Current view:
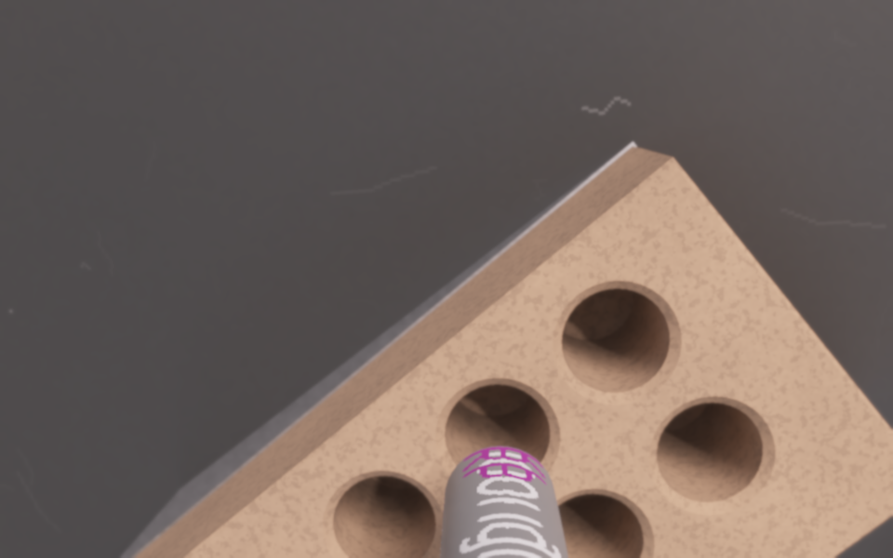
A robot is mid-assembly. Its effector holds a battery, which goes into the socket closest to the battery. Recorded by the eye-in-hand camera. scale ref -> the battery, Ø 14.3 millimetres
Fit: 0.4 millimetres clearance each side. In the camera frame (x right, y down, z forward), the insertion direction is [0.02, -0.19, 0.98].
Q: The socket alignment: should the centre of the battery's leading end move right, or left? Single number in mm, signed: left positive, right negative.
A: 0

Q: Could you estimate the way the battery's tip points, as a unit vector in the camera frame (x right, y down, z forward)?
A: [0.02, -0.19, 0.98]

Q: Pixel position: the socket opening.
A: (497, 438)

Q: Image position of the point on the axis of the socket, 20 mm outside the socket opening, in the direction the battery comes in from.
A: (501, 498)

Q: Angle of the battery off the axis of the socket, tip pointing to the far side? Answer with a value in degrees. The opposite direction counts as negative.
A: 0

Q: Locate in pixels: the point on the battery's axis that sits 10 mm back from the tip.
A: (501, 533)

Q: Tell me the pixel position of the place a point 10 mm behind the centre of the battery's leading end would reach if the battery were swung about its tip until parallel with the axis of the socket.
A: (501, 533)

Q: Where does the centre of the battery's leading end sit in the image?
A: (499, 497)

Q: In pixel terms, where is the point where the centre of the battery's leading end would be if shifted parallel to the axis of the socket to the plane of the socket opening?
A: (497, 461)

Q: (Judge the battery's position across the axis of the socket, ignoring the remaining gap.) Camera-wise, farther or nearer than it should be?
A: Farther

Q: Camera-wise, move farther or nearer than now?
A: Nearer

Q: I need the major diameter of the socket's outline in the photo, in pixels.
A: 107

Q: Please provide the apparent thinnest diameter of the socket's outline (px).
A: 100

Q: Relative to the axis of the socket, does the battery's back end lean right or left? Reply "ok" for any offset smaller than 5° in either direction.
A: ok

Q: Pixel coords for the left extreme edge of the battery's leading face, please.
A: (444, 500)
